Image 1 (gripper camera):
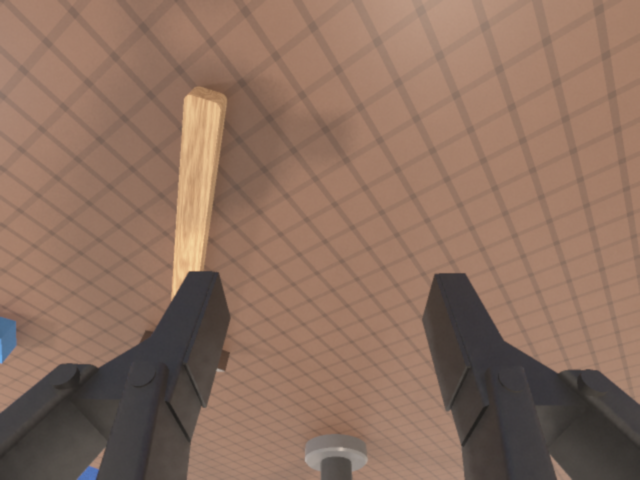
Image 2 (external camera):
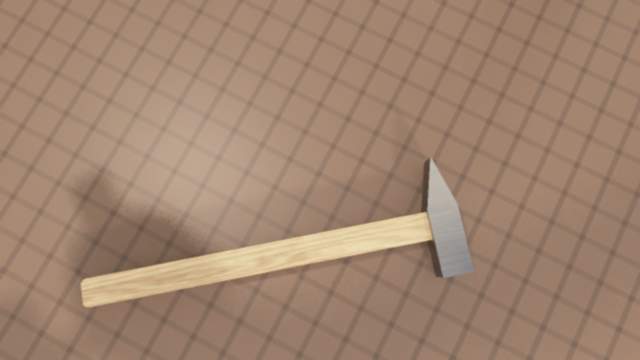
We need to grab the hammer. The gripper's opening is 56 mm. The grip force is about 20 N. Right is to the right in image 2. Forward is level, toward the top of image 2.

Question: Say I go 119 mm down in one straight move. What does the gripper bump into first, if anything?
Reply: Nothing
